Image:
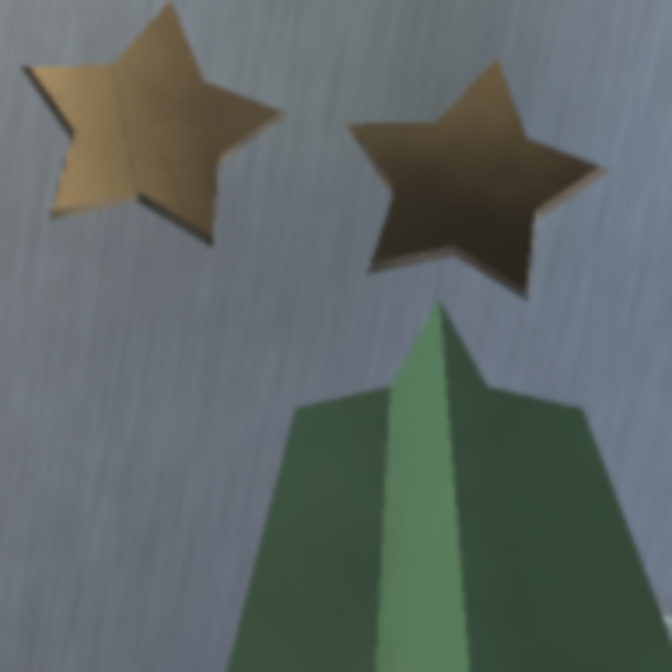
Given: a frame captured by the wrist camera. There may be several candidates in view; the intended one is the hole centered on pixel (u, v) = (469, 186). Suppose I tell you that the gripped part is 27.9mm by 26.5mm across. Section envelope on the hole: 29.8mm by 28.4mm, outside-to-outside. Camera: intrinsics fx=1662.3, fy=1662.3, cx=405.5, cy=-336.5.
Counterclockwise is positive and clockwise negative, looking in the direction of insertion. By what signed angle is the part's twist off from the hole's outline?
+11°
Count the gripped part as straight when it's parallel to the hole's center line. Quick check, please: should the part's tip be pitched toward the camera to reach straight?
Yes
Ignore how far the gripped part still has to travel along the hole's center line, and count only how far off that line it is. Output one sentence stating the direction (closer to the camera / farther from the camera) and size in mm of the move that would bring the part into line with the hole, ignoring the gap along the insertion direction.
Move it 13.4 mm closer to the camera.
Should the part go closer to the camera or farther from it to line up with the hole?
Closer
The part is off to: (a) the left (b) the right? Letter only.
a
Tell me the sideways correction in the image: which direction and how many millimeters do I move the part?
Right, 4.5 mm
